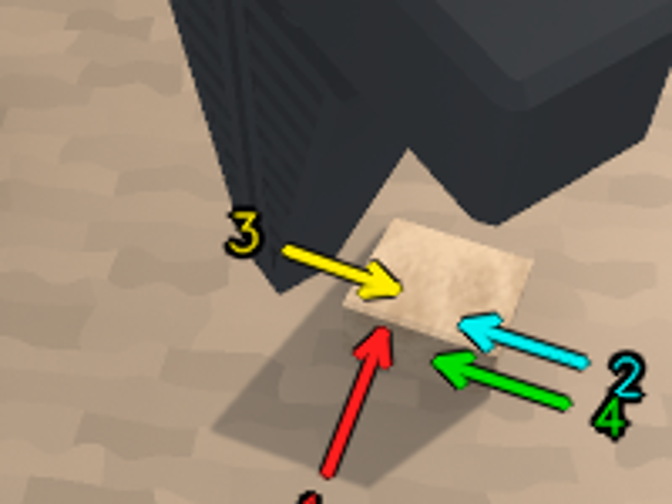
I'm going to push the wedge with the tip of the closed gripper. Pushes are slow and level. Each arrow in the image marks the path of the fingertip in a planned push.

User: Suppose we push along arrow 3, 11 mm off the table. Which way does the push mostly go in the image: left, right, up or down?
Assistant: right

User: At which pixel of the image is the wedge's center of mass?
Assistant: (434, 309)

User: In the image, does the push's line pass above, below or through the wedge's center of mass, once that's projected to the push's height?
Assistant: Through it

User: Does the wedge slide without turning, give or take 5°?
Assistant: Yes.
